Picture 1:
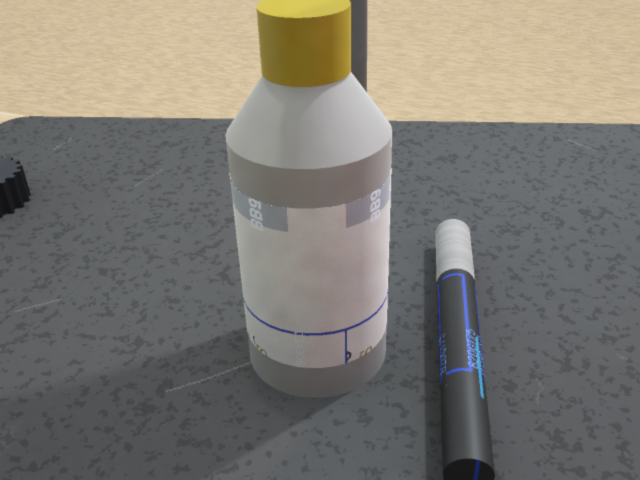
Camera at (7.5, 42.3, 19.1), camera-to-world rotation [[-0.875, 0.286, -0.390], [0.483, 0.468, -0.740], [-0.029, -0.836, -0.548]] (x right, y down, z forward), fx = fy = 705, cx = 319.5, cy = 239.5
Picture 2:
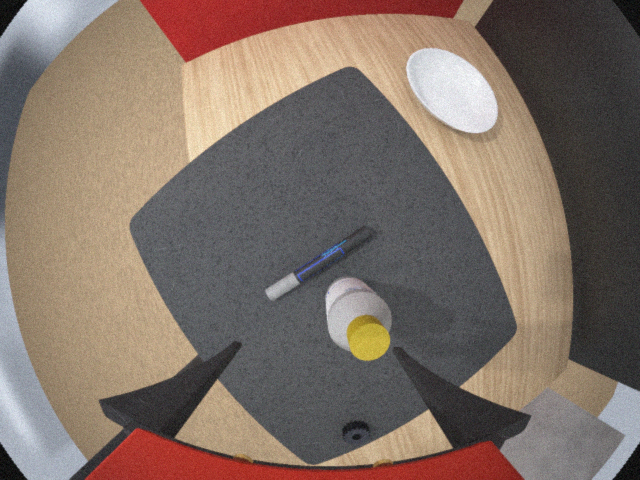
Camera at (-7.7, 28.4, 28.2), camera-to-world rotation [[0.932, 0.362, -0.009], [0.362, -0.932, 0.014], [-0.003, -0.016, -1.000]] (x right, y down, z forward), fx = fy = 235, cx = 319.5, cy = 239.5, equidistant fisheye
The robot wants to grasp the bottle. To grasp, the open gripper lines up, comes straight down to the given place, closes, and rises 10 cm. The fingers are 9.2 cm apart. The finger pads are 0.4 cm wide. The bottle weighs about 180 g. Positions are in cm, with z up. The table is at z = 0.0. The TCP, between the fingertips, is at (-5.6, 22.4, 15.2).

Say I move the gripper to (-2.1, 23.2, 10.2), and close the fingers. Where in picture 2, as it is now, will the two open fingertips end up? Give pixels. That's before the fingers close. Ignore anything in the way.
(304, 327) and (414, 326)

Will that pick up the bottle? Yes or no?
Yes
